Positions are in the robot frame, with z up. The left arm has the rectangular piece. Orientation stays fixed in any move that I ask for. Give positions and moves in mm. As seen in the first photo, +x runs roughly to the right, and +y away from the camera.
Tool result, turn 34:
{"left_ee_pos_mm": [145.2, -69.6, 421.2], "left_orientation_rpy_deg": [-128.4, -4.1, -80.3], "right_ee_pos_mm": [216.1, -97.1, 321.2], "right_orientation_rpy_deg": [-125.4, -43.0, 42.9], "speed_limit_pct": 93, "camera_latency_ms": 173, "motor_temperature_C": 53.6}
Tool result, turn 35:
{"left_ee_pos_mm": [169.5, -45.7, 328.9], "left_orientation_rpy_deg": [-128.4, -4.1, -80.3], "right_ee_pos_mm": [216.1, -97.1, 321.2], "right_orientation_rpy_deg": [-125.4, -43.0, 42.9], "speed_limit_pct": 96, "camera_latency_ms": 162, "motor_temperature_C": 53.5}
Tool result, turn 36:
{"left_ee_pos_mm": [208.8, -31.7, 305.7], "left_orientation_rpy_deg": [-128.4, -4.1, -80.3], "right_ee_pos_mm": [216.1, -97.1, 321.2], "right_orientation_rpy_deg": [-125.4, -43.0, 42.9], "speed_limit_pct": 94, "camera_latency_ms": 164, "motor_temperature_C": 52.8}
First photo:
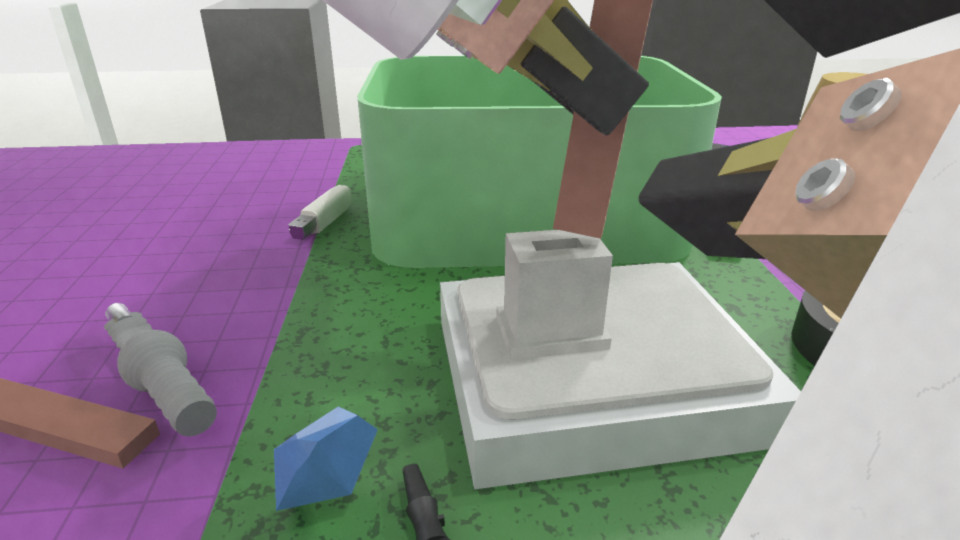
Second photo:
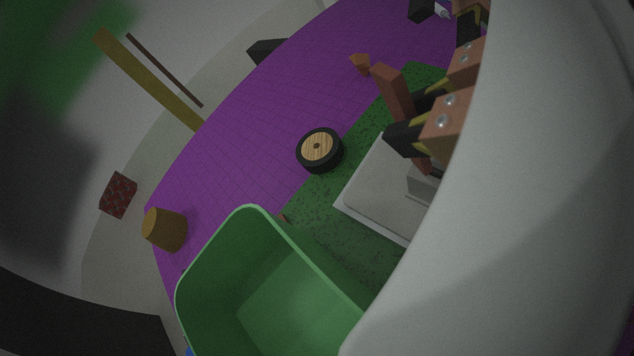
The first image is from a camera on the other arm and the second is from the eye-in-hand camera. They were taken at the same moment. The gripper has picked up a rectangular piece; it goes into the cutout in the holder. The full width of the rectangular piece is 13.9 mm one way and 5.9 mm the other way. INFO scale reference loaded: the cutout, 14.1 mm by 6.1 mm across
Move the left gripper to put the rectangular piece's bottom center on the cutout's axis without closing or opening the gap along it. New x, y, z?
[202.8, -33.7, 305.7]
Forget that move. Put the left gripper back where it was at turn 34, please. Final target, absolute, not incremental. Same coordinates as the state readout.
[145.2, -69.6, 421.2]
